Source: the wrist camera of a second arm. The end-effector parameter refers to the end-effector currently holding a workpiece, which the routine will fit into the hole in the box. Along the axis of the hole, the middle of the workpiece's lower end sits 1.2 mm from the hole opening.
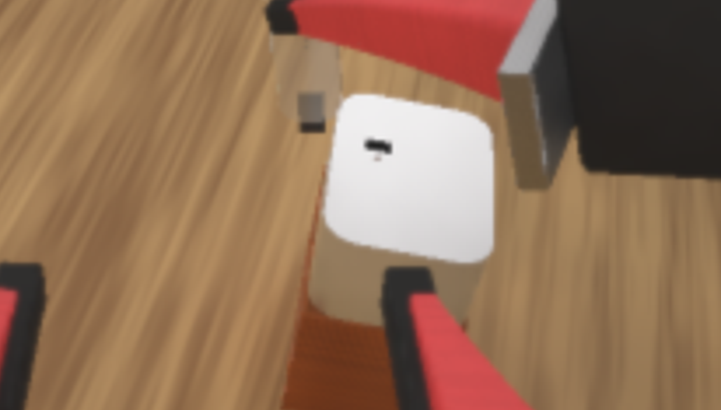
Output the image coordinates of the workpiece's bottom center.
(312, 128)
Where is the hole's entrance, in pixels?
(378, 145)
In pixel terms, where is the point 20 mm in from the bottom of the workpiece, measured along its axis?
(308, 81)
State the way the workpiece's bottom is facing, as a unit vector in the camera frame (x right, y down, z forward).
[0.12, 0.47, 0.87]
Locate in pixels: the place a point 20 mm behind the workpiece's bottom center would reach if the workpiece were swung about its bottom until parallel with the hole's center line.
(323, 67)
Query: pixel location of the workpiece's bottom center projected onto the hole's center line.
(379, 142)
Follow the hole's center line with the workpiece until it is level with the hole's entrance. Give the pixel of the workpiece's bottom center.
(312, 131)
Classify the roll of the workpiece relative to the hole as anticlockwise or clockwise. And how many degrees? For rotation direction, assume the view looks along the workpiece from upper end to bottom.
Unclear from this view: probably between 38 degrees clockwise and 13 degrees anticlockwise. I'd look again from closer, or from another side.
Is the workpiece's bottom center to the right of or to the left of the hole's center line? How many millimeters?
17.7 mm left
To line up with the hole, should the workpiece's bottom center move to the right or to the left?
right
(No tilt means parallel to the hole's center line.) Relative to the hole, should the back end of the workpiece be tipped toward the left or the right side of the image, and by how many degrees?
Toward the right side, 8 degrees
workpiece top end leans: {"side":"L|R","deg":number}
{"side":"L","deg":8}
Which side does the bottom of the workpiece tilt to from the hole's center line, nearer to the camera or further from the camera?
further
